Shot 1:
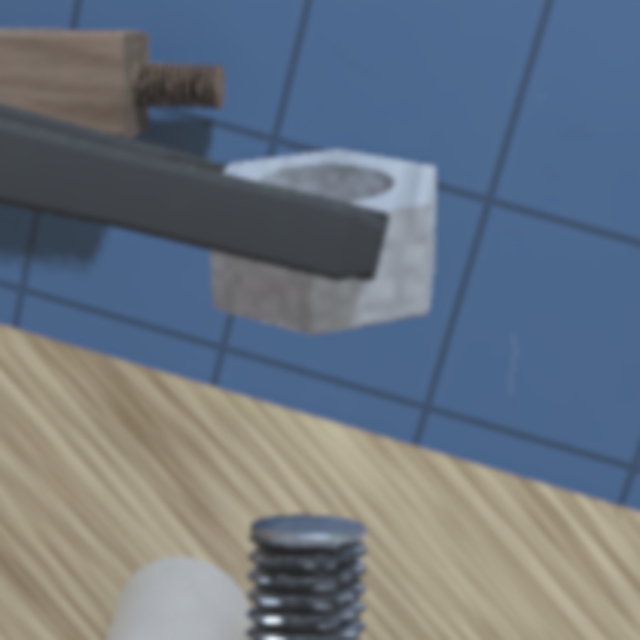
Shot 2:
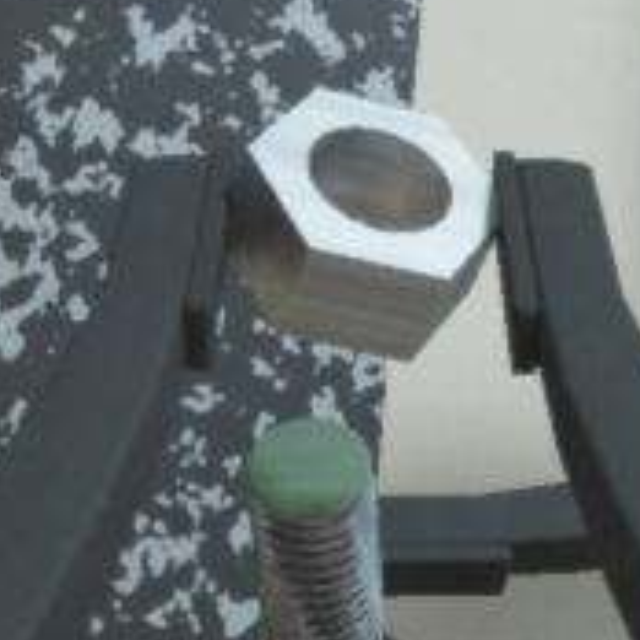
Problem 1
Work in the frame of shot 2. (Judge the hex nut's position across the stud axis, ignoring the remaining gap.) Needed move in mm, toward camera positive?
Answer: 1.1 mm
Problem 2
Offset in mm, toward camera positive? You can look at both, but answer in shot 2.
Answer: -1.1 mm
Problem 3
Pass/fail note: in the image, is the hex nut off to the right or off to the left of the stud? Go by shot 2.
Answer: Off to the right
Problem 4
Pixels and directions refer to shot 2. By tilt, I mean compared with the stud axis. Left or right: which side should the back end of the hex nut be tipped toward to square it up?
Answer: Left
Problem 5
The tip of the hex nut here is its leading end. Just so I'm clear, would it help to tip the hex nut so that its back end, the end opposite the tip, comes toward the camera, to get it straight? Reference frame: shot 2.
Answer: No
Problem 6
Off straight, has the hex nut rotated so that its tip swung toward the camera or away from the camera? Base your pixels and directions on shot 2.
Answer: Away from the camera
